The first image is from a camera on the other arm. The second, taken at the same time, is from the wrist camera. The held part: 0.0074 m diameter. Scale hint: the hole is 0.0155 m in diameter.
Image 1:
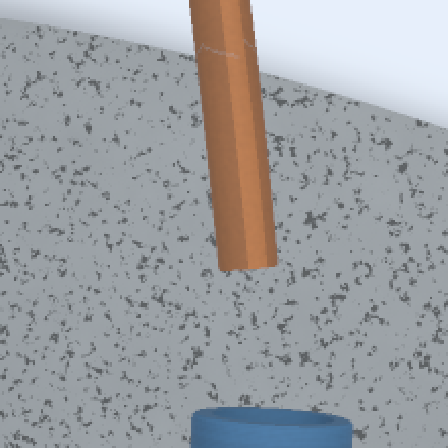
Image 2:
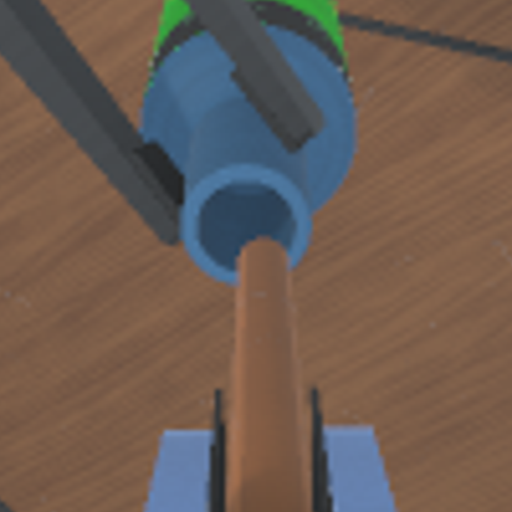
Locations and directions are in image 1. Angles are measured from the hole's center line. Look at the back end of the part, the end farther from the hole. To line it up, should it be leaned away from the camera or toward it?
Away

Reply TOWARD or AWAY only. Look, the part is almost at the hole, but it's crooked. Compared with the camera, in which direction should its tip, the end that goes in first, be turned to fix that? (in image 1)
TOWARD

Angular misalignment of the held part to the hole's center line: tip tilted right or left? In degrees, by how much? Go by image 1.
7° right

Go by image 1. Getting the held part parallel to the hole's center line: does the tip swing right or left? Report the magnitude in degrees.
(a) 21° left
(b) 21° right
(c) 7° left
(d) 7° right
c

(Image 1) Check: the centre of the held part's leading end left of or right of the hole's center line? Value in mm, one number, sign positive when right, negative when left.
-3.9

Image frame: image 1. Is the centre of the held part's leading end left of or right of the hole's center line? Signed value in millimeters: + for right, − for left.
-3.9
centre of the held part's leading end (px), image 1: (248, 267)
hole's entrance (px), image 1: (273, 415)
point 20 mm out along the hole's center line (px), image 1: (280, 256)
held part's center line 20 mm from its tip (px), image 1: (232, 107)
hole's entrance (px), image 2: (246, 227)
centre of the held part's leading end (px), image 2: (263, 264)
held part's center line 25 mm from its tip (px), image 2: (265, 319)
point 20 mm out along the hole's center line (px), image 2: (245, 288)
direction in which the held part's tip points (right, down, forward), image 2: [0.02, -0.04, 1.00]
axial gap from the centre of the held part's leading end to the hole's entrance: 18.4 mm
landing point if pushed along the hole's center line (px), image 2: (263, 209)
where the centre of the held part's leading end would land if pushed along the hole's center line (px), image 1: (241, 414)
